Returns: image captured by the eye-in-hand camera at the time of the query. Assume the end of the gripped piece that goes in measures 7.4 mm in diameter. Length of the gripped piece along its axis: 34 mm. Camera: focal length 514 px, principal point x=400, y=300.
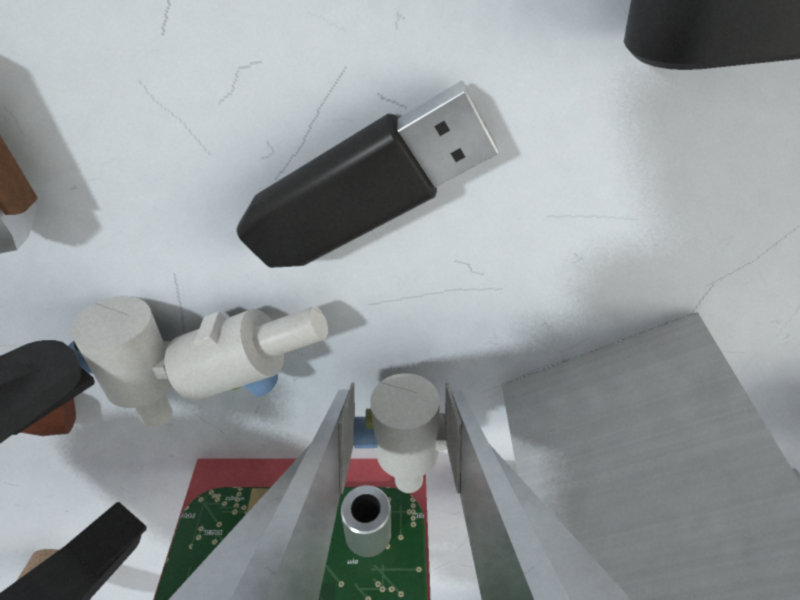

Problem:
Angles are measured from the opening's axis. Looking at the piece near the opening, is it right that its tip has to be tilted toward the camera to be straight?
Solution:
No
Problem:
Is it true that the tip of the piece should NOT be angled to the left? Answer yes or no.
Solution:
no
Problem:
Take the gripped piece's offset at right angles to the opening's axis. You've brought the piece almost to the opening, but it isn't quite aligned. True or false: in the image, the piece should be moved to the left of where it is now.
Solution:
True
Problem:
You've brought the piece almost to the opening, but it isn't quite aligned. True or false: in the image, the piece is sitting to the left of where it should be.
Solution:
False
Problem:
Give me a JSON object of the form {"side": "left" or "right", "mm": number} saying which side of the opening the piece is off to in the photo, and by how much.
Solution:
{"side": "right", "mm": 11}
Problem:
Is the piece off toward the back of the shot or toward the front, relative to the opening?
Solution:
Toward the back
